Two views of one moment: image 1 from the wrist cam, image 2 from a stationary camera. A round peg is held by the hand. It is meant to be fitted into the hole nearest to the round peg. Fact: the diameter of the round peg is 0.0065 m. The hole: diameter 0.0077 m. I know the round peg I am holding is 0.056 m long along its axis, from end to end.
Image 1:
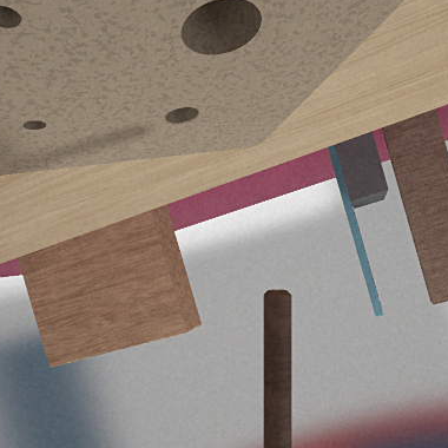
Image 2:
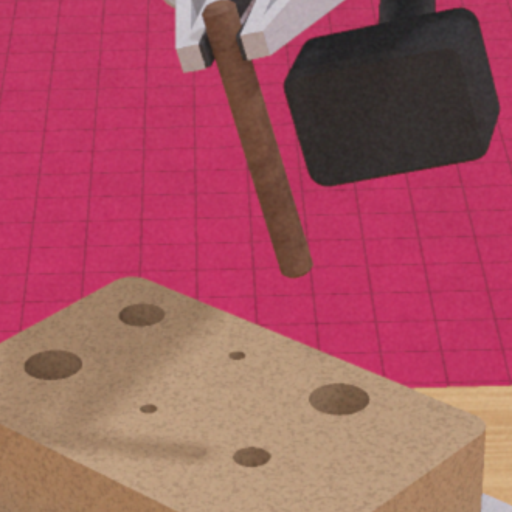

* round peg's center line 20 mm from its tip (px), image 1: (277,377)
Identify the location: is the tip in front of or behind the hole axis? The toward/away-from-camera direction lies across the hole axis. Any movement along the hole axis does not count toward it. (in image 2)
in front
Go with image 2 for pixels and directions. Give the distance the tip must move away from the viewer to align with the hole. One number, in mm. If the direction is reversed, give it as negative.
2.3
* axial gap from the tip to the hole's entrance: 44.2 mm
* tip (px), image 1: (277,290)
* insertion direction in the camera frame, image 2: [0.03, 0.84, 0.54]
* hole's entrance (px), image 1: (182,116)
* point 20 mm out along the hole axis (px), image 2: (250,373)
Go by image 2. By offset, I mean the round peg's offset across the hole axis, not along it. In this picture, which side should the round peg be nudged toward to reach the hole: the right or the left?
It should be nudged toward the left.
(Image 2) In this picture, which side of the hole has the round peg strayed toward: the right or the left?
It has strayed toward the right.
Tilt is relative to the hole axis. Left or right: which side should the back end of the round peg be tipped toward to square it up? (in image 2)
Right
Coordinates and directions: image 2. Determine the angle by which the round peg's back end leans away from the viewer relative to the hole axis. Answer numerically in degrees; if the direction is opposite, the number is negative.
4
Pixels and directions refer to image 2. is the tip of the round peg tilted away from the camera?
no
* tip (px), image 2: (298,272)
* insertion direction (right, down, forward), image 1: [-0.28, -0.96, -0.01]
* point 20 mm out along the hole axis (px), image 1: (206,200)
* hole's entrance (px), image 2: (251,456)
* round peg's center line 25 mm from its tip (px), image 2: (263,157)
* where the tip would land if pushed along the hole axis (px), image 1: (223,104)
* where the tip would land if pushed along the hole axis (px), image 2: (298,462)
